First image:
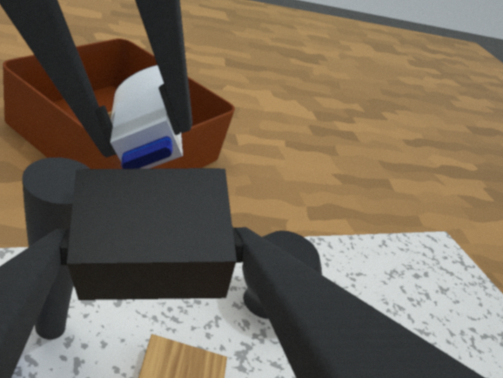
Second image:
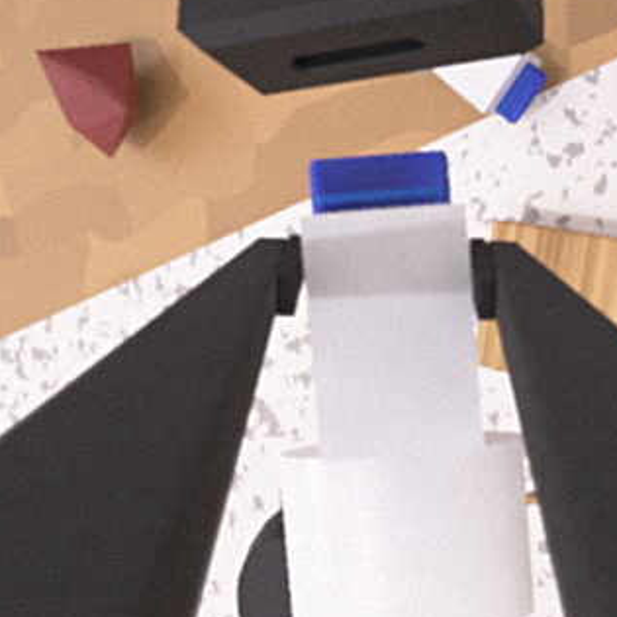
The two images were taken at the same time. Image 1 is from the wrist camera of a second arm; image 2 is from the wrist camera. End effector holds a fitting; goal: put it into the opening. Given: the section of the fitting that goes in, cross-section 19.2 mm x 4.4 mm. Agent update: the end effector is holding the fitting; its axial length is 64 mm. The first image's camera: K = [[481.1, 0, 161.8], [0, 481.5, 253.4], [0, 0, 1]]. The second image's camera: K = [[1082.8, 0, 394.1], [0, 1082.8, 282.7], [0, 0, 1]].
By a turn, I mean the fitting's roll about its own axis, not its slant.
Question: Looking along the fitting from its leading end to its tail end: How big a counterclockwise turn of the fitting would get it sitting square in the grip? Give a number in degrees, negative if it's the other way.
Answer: -1
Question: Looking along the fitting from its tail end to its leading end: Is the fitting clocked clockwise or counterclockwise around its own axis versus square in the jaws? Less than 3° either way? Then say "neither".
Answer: neither
